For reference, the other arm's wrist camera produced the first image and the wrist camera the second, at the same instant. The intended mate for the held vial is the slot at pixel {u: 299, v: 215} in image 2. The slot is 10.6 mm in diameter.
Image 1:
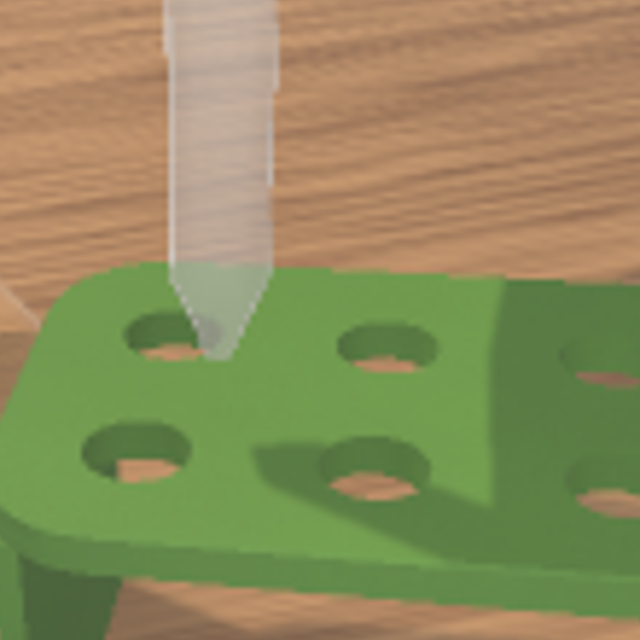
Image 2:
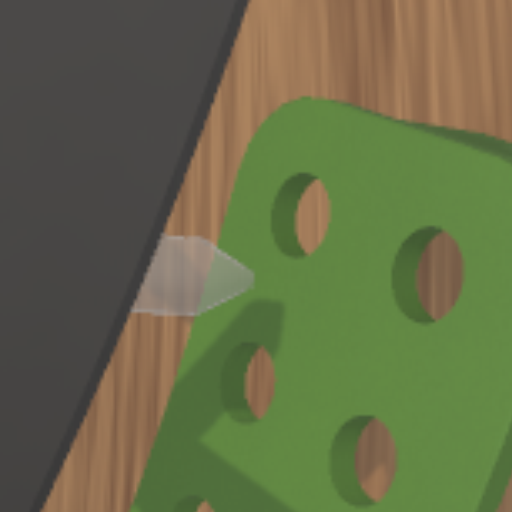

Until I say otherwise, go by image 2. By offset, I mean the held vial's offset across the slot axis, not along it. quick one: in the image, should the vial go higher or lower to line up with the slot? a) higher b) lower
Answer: a
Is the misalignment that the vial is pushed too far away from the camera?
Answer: No
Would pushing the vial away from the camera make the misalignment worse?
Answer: No
